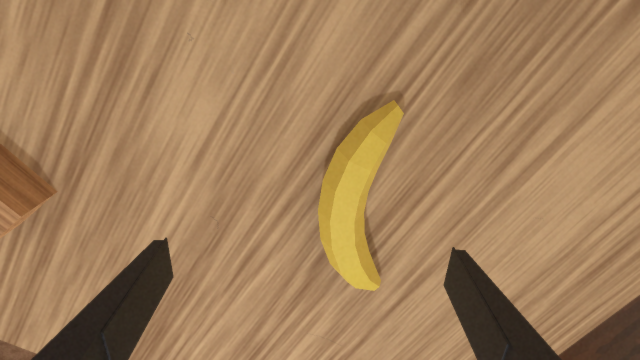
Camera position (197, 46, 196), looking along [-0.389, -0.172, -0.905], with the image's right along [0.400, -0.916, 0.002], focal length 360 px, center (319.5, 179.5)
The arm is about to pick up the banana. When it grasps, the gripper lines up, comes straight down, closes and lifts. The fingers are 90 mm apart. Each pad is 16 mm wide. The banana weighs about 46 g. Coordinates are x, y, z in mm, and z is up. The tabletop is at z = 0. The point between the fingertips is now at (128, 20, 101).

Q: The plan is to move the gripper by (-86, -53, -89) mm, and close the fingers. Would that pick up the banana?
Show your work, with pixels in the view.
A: Open fingertips: (267, 296) and (402, 300)
Their height above the table: 12 mm
Way in: clear.
Between the pads: nothing. They close 1 mm short of it.
Answer: No

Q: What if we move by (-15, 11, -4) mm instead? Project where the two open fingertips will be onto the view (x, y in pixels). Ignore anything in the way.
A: (133, 273) and (393, 281)

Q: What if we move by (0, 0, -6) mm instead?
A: (177, 246) and (441, 255)
